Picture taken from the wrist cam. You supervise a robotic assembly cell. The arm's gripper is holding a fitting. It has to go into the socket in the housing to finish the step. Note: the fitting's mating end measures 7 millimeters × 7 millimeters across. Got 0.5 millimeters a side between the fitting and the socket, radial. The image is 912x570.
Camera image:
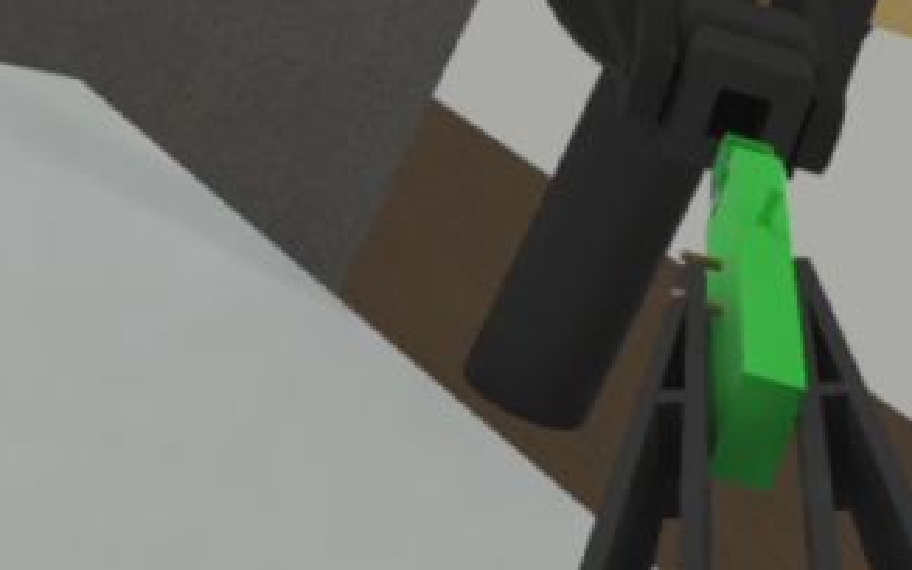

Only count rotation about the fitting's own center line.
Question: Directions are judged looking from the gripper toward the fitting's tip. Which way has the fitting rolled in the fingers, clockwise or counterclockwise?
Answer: clockwise
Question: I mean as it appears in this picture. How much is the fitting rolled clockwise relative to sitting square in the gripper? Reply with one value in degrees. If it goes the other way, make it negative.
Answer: 21
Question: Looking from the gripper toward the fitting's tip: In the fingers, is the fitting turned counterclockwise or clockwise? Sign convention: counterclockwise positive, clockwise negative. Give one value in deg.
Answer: -21
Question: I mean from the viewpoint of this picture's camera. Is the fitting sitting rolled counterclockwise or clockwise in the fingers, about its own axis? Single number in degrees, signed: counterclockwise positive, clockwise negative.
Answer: -21
